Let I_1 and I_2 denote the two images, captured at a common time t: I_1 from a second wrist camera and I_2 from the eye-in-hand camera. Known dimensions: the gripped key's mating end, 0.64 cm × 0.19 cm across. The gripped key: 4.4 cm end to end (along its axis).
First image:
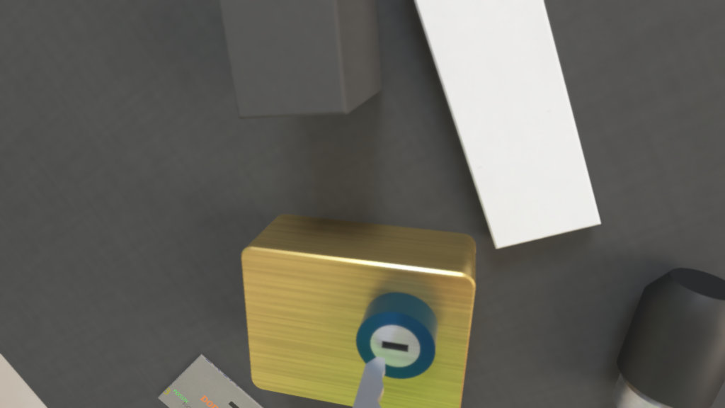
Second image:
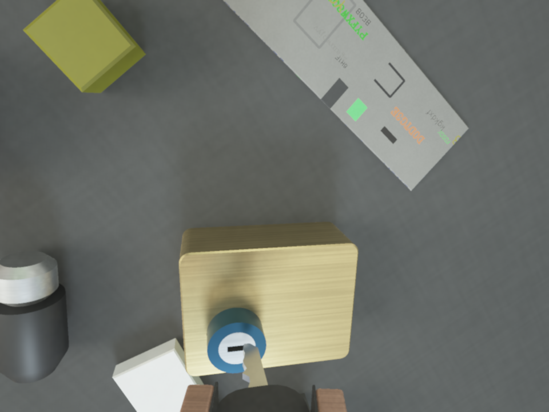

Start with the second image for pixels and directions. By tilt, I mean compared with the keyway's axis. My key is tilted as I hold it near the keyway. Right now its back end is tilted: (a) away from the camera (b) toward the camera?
b

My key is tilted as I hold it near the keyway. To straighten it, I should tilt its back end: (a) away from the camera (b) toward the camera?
a

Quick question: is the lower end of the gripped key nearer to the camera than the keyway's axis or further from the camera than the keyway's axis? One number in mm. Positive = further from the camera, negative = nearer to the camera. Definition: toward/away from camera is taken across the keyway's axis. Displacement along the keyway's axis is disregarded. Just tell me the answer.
-2.2

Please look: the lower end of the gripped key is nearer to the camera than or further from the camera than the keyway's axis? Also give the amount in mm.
Nearer, 2.2 mm
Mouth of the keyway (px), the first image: [394, 346]
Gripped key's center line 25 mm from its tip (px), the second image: [258, 400]
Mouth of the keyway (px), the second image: [237, 348]
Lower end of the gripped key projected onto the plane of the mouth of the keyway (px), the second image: [245, 340]
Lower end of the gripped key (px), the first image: [380, 360]
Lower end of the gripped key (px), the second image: [246, 346]
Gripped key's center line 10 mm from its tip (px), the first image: [372, 392]
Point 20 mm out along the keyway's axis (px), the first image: [379, 406]
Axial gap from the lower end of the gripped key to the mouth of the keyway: 2.7 mm
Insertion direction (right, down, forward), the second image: [-0.19, -0.28, 0.94]
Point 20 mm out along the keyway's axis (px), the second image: [243, 394]
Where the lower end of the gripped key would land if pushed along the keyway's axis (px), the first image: [382, 353]

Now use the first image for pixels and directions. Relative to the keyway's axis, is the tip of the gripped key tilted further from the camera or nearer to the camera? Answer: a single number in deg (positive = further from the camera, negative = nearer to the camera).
-5

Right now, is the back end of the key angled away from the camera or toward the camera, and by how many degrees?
Away from the camera, 5 degrees

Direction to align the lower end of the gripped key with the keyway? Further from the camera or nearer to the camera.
Nearer

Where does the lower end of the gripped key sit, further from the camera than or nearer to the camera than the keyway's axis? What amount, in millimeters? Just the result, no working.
Further, 3.1 mm
